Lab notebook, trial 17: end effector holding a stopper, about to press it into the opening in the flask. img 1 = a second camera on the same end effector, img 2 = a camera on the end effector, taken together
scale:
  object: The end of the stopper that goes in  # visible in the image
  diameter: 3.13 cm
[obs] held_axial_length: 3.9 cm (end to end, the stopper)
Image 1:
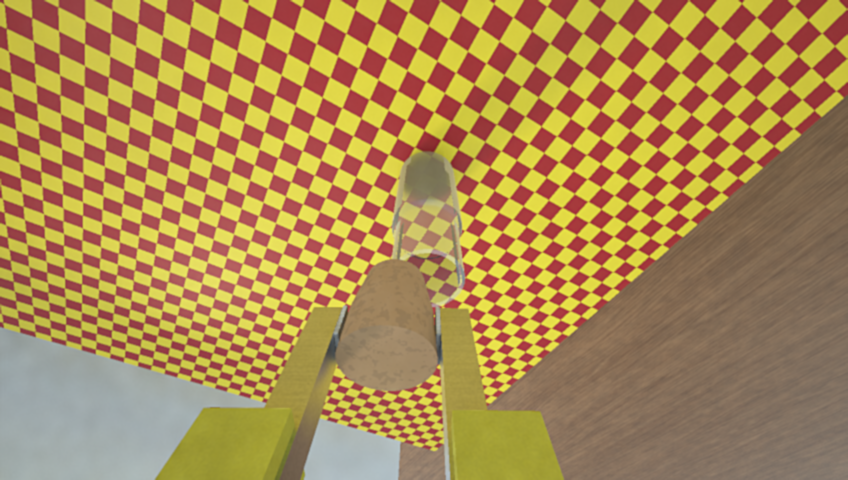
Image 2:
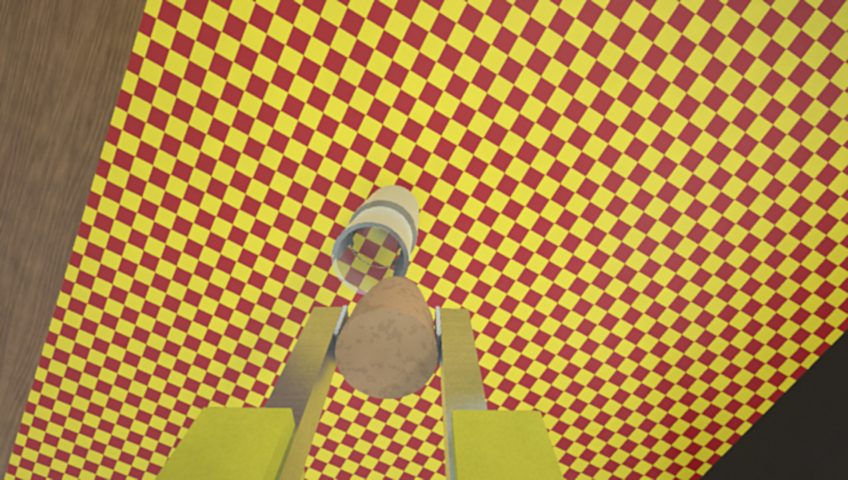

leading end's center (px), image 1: (395, 281)
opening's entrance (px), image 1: (427, 279)
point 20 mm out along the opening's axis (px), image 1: (427, 309)
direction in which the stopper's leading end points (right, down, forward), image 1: [0.01, -0.55, 0.83]
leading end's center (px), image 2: (396, 302)
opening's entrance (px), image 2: (370, 259)
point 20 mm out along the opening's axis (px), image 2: (363, 275)
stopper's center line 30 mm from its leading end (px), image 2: (389, 340)
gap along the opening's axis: 17 mm
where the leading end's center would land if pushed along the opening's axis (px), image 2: (399, 286)
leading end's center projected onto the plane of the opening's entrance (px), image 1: (398, 257)
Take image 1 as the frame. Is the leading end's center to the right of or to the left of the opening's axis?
left
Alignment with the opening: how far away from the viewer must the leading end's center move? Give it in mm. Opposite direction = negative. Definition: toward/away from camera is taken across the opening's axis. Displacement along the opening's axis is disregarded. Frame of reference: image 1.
13
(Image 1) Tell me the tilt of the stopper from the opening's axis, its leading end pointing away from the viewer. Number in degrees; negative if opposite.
0.0
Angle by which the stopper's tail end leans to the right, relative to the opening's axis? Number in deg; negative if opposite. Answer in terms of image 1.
0.0
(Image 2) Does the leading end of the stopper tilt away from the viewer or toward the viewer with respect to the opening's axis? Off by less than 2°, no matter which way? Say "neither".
neither
